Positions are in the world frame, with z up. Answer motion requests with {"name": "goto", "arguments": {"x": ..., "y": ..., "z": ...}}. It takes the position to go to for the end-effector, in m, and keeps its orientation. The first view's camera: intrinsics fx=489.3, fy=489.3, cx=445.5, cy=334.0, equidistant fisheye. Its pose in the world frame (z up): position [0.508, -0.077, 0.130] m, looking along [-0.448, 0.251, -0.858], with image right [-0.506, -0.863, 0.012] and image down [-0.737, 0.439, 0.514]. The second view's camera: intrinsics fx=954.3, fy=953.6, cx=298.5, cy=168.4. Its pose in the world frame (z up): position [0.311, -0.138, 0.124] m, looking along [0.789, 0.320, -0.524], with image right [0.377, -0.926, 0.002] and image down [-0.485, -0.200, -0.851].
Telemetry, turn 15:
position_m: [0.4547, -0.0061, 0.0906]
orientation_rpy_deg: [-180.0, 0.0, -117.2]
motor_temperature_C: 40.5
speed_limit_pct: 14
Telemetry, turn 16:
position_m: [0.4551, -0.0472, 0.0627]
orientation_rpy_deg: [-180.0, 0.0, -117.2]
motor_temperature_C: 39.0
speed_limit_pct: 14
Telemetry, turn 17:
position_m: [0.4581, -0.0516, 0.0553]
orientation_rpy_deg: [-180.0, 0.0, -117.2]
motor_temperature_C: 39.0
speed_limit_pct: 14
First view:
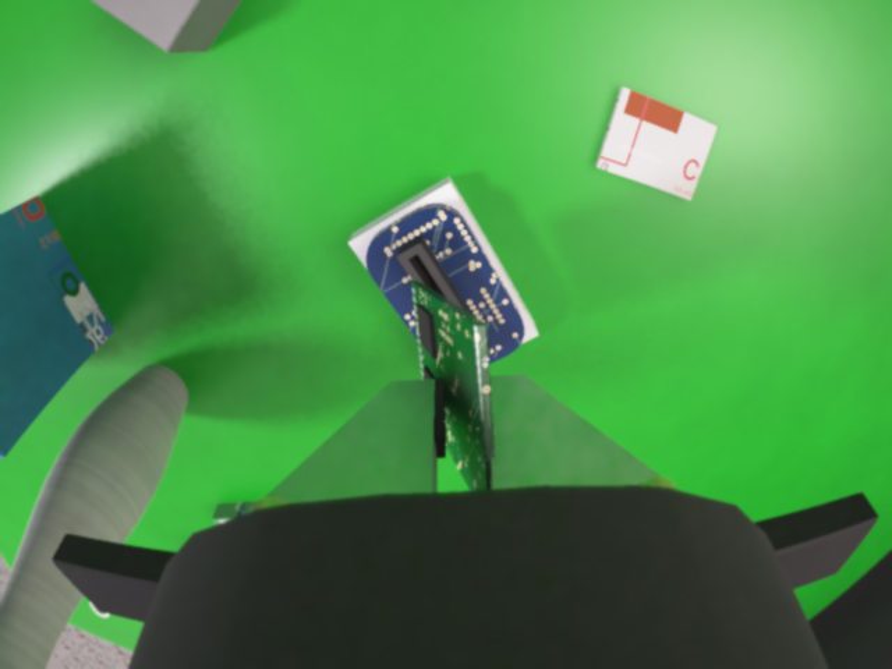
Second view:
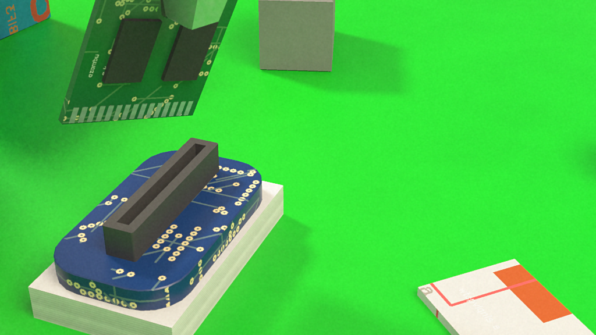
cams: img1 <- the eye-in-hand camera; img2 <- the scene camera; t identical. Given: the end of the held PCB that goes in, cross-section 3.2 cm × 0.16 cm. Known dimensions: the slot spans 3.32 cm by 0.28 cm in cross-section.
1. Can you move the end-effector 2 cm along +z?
{"name": "goto", "arguments": {"x": 0.4581, "y": -0.0516, "z": 0.0753}}
